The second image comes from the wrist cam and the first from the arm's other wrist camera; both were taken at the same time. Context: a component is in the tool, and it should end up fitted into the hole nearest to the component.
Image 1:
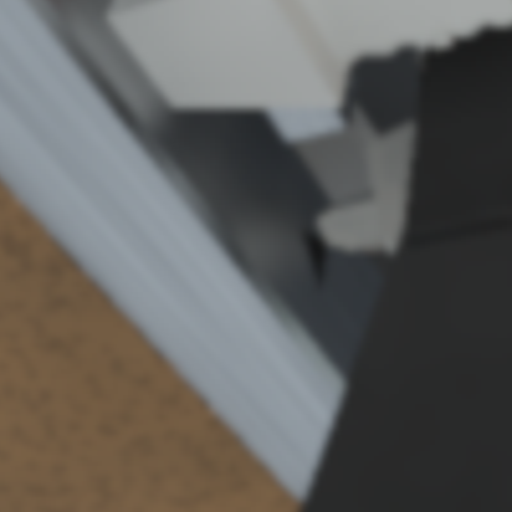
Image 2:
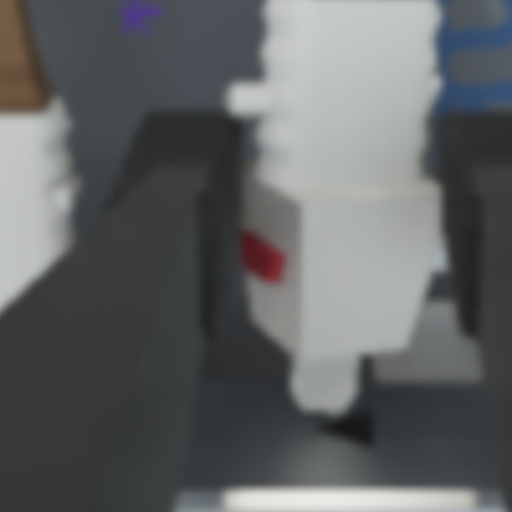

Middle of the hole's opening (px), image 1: [317, 252]
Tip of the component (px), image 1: [322, 224]
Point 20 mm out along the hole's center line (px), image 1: [497, 215]
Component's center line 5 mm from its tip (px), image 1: [368, 212]
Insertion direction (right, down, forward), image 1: [-0.95, 0.20, 0.24]
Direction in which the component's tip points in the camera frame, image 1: [-0.96, 0.25, 0.09]
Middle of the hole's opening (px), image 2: [351, 428]
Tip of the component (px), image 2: [322, 405]
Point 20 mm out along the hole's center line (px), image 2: [351, 233]
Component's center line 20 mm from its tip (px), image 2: [338, 201]
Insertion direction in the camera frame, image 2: [0.00, 0.94, 0.33]
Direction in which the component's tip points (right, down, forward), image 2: [-0.08, 0.98, 0.20]
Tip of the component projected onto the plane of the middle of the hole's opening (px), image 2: [322, 421]
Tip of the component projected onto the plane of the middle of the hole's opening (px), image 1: [307, 227]
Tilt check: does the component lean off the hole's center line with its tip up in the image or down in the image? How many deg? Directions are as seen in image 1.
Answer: 3 deg down
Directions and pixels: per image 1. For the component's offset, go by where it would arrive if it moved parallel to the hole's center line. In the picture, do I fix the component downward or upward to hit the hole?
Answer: Fix it downward in the picture.
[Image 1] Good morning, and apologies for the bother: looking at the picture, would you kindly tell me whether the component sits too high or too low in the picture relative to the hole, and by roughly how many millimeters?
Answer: Too high, by 3 mm
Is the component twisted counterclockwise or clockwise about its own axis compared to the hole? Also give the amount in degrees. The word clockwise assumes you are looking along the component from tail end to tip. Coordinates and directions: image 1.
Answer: 27 deg counterclockwise
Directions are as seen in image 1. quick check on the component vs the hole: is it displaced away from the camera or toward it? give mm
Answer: toward the camera, 1 mm
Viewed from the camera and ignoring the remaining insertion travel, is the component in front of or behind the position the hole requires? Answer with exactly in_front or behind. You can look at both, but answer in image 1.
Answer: in_front
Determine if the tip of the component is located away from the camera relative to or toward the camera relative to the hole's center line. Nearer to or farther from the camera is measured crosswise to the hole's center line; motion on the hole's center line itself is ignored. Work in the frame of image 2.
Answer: Away
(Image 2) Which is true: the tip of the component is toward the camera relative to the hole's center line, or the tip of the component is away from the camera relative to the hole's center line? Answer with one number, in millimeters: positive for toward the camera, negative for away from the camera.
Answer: -1
